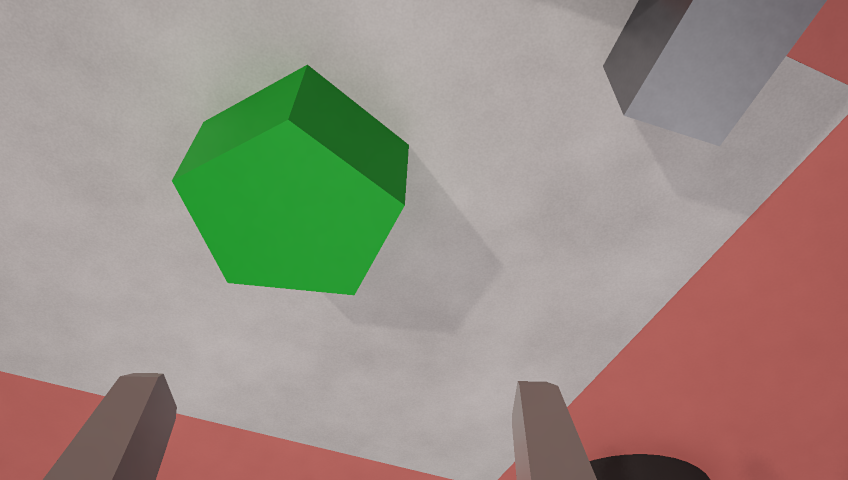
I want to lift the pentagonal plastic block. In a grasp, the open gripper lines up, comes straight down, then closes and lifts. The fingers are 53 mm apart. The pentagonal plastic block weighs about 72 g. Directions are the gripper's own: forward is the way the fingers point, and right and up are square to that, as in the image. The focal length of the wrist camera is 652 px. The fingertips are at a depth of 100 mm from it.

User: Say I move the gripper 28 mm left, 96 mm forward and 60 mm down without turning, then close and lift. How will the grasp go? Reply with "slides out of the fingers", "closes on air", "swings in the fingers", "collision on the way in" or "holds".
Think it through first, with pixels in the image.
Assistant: Open fingertips: (221, 257) and (384, 261)
Their height above the table: 16 mm
Way in: clear.
The fingers overlap it by 14 mm from their tips.
Width at the pads: 42 mm
Once gripped, the pads press on it about 20° from head-on.
Weight: about 72 g
Center of mass: (299, 189), 26 mm horizontally from the middle of where it's gripped
The pads can hold that.
Answer: holds
